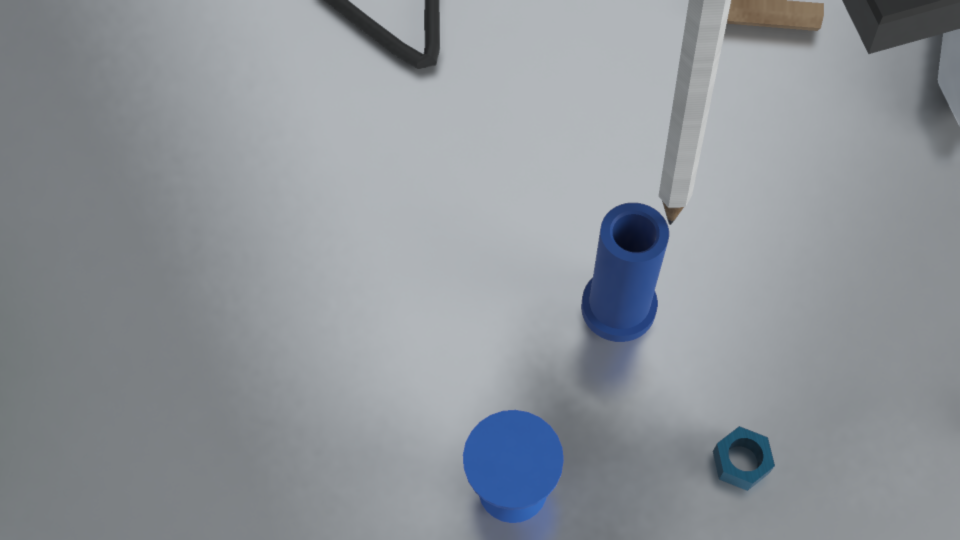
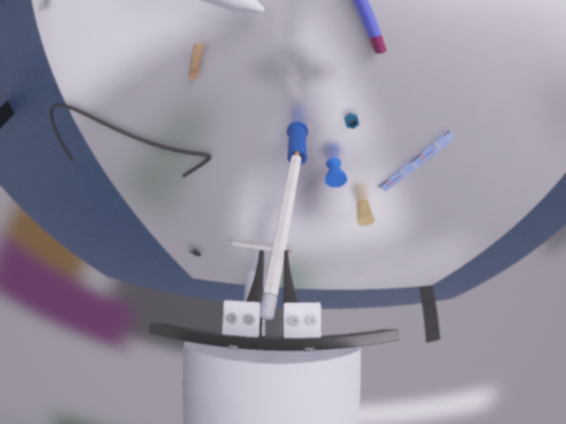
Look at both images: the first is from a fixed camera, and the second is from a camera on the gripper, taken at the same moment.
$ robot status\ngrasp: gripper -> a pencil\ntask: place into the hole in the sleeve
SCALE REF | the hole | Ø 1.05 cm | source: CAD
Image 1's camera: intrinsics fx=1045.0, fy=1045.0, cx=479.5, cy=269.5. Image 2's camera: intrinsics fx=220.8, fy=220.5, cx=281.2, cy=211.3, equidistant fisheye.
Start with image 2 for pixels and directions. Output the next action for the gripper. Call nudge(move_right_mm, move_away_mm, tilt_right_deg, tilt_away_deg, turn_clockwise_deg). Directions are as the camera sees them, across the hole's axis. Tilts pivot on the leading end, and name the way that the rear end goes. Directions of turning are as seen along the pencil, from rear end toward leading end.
nudge(-0.4, 8.7, 6, 0, 0)
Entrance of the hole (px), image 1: (634, 231)
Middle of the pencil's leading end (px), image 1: (670, 223)
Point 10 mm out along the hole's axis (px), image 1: (639, 210)
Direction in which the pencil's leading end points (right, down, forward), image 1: [0.05, 0.55, 0.83]
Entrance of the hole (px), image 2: (297, 158)
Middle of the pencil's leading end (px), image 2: (297, 150)
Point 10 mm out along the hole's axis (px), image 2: (297, 166)
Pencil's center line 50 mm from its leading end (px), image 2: (288, 198)
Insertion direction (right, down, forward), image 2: [0.06, -0.81, 0.58]
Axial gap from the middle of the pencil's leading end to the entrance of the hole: 0.2 mm
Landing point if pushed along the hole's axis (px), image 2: (297, 149)
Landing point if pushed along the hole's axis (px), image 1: (670, 224)
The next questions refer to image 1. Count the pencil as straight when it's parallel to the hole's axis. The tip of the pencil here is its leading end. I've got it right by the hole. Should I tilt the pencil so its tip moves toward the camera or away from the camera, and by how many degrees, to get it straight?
Tip away from the camera, 5°
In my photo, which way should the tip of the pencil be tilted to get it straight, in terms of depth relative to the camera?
Away from the camera
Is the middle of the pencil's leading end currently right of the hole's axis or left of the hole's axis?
Right
